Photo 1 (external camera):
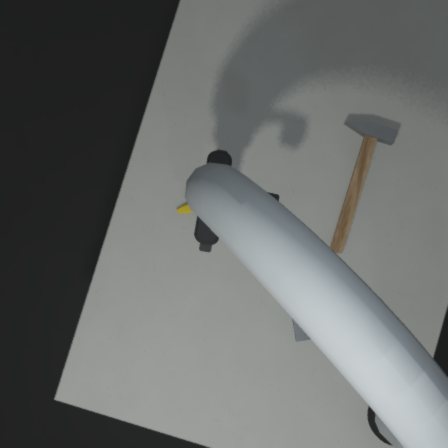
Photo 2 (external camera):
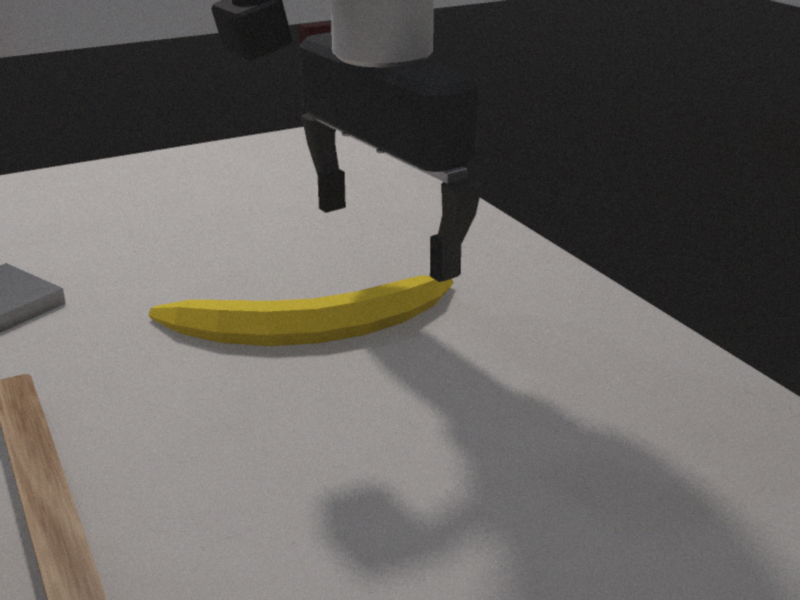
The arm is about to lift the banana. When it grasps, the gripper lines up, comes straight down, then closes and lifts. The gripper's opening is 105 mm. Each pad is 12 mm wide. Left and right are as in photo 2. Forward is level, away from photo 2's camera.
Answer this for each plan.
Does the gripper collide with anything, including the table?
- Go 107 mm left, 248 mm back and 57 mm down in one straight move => Yes
